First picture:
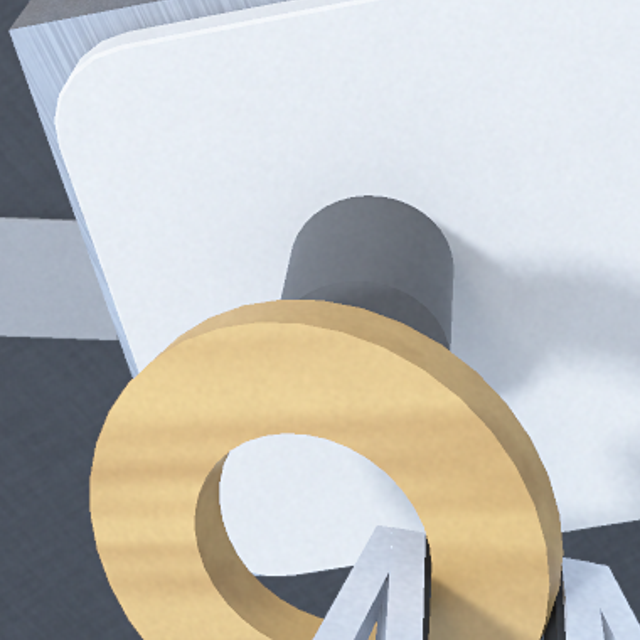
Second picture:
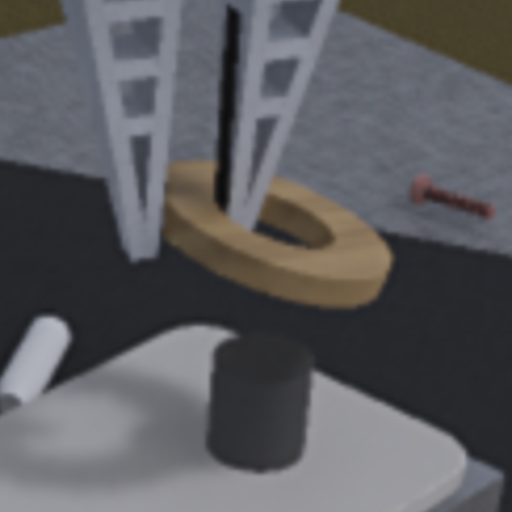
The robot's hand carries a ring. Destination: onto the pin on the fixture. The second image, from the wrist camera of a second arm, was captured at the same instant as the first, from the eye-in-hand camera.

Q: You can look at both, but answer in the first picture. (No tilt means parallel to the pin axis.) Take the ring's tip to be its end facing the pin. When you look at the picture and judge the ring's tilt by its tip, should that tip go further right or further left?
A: The tip should go further left.
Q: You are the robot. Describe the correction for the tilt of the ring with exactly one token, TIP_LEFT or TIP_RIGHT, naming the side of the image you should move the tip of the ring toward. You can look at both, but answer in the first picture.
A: TIP_LEFT
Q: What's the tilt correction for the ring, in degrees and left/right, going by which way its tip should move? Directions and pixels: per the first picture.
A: 17° left
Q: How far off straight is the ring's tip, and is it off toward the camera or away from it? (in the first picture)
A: 4°, away from the camera
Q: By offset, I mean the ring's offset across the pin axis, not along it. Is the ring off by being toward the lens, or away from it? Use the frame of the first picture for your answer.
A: Away from the lens, 4.3 mm.
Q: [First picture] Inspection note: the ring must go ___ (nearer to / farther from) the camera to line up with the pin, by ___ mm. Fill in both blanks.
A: Nearer to, 4.3 mm
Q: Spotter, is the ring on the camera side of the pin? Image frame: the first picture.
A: No
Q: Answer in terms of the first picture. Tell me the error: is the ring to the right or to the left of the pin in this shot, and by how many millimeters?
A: To the left, 0.6 millimeters
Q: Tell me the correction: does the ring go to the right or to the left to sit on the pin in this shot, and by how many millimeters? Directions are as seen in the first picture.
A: To the right, 0.6 millimeters
